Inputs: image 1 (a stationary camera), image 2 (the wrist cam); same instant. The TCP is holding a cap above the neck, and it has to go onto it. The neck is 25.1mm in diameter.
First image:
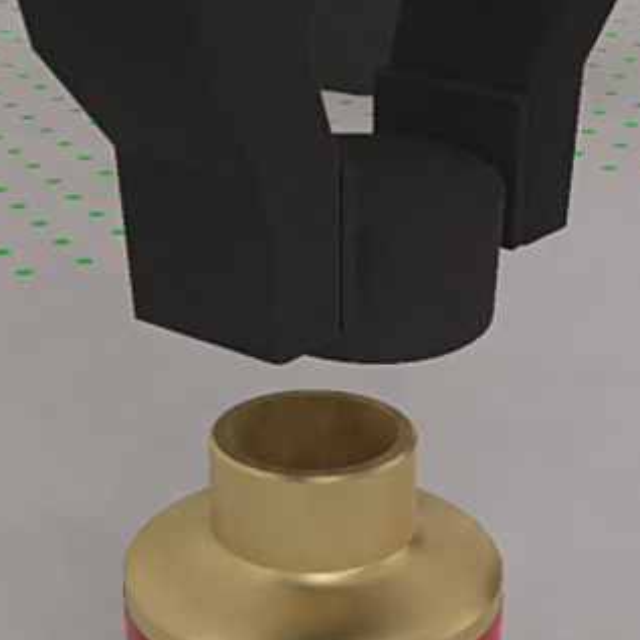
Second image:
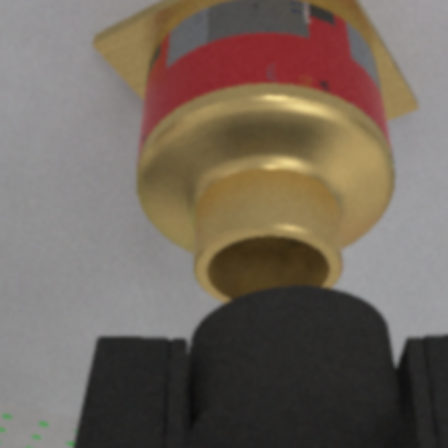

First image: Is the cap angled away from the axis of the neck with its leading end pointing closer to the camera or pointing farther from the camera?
farther

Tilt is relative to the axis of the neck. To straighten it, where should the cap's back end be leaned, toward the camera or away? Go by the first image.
It should be leaned away from the camera.

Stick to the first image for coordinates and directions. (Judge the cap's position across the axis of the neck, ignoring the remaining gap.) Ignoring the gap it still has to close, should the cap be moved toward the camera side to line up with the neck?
No

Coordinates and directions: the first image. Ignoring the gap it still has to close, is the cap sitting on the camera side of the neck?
Yes

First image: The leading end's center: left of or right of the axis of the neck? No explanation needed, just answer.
right

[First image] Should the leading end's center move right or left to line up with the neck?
left

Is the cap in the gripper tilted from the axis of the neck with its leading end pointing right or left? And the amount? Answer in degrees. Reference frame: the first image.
left, 2°

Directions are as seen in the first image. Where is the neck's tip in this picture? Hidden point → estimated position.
[312, 431]

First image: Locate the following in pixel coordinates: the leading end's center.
[363, 305]

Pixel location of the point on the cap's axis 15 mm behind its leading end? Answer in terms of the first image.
[370, 180]

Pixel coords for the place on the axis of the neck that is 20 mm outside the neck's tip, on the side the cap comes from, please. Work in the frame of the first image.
[312, 274]

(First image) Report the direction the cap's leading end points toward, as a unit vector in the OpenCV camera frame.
[-0.03, 0.89, 0.46]

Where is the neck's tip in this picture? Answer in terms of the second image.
[268, 272]

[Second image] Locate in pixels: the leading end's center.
[290, 345]

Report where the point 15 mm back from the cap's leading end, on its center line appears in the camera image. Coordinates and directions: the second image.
[297, 437]

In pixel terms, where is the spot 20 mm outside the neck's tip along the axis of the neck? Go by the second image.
[271, 379]

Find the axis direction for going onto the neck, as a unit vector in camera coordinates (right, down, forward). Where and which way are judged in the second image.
[-0.01, -0.77, 0.63]

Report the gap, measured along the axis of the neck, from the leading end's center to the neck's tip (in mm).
19 mm

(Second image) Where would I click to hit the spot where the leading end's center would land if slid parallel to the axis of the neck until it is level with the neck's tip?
[285, 239]

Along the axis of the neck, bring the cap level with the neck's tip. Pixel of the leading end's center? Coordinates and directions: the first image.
[361, 459]

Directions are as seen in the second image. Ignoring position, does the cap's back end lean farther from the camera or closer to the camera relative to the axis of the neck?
closer

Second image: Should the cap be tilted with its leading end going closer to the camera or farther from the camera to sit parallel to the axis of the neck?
closer

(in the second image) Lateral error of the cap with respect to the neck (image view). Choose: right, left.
Right

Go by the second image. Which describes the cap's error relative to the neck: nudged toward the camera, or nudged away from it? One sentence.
It's nudged toward the camera.
